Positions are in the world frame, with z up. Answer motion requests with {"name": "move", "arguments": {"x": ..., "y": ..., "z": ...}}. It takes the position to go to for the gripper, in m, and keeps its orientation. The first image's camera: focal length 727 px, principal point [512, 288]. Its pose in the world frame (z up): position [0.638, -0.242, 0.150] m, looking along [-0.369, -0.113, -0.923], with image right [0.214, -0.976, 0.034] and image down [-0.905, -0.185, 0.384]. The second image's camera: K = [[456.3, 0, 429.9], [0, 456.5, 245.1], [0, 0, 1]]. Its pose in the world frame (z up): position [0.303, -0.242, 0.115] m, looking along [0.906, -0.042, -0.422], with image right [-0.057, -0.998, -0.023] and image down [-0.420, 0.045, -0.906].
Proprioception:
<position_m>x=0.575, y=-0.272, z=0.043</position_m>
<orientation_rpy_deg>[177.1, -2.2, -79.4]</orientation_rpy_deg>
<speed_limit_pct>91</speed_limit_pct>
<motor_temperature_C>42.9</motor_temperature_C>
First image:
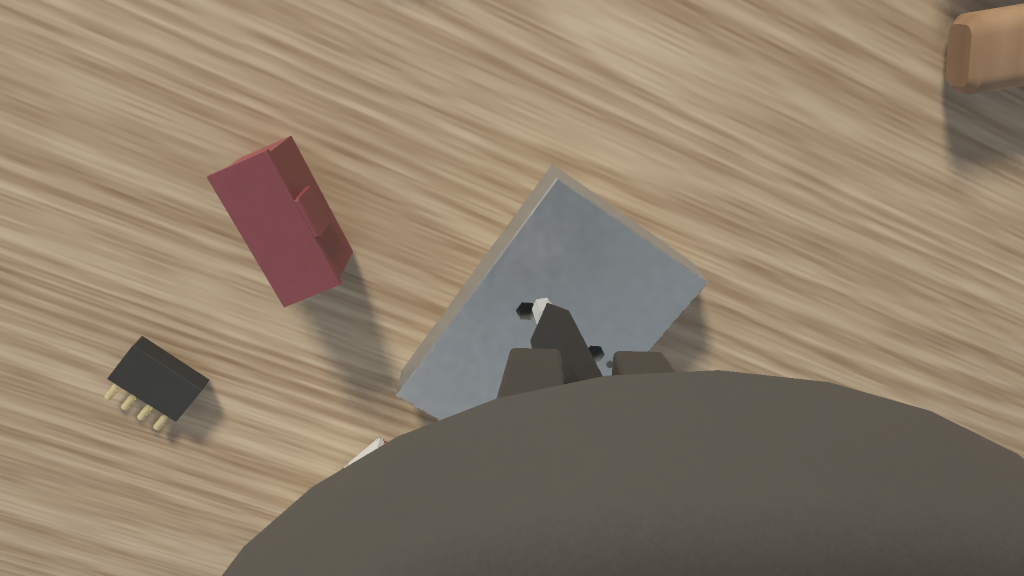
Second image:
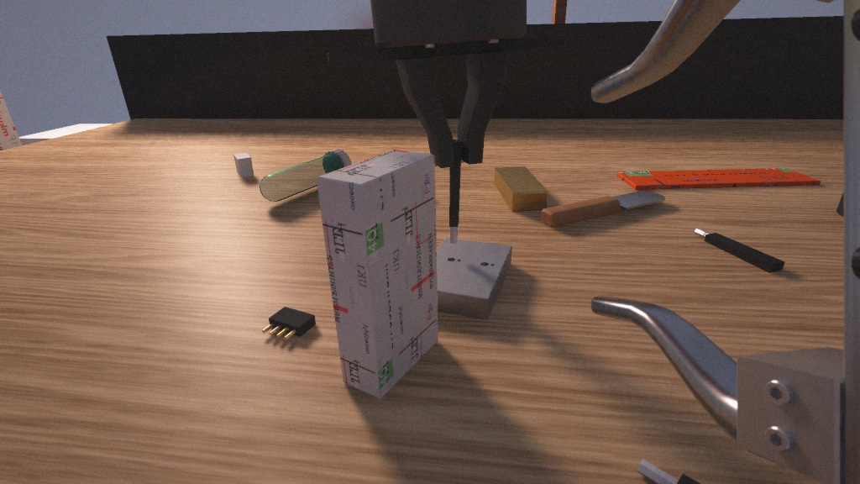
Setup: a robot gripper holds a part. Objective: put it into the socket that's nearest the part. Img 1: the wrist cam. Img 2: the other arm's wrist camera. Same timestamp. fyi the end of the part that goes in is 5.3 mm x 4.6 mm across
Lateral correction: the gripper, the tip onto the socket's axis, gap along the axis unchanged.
{"name": "move", "arguments": {"x": 0.569, "y": -0.270, "z": 0.043}}
